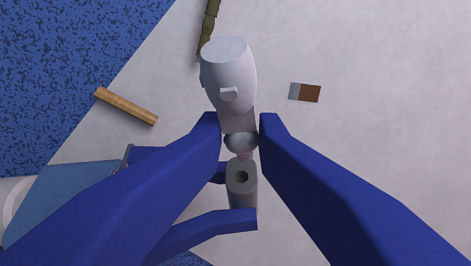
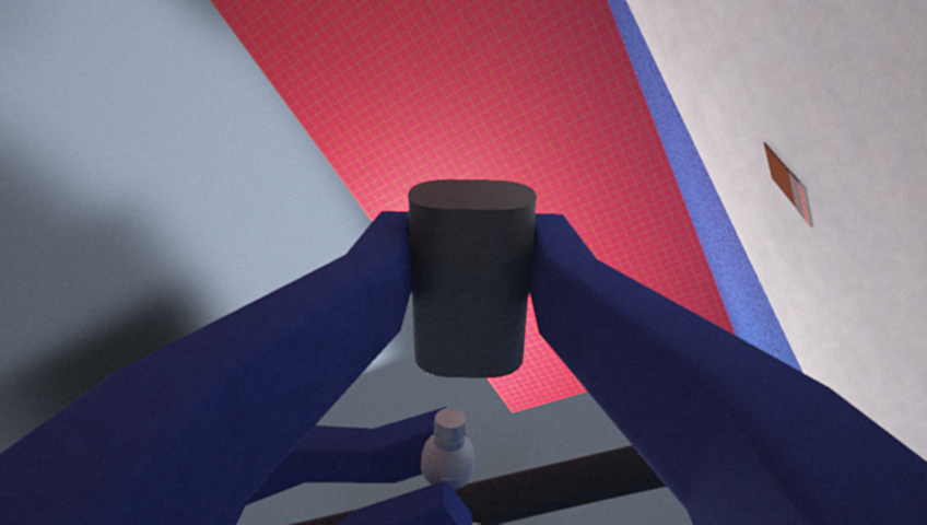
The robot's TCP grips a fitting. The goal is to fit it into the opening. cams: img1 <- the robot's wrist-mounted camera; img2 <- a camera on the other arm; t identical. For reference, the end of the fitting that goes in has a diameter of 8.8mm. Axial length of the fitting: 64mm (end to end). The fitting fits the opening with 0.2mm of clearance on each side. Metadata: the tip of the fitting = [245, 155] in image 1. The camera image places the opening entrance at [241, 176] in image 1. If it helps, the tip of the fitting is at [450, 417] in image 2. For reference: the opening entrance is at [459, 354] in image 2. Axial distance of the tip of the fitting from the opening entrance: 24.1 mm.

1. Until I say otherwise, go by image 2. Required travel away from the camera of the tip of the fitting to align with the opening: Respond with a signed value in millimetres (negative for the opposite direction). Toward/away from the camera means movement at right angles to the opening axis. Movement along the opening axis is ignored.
-3.3

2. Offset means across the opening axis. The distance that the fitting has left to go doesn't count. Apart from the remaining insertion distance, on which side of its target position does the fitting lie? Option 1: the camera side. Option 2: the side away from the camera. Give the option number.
2

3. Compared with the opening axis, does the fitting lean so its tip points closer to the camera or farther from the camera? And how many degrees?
farther, 4°

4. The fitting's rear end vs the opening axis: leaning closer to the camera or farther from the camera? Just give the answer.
closer

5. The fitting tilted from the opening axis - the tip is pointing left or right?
right

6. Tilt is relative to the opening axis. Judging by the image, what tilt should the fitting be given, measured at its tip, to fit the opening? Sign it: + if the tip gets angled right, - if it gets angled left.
-3°
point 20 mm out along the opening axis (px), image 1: [239, 156]
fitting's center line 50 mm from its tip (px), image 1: [230, 81]
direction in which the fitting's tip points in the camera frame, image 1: [0.14, 0.63, 0.77]
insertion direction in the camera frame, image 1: [0.06, 0.67, 0.74]
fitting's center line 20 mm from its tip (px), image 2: [447, 472]
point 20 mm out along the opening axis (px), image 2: [459, 414]
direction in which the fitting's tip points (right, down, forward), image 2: [0.06, -0.93, -0.37]
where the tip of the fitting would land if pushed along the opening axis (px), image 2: [450, 346]
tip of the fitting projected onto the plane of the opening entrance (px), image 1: [246, 179]

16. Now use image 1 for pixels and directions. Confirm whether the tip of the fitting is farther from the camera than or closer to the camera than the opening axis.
closer

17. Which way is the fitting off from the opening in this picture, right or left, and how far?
Right, 3.1 mm

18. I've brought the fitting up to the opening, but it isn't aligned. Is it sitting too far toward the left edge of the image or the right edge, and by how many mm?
The right edge, 3.1 mm
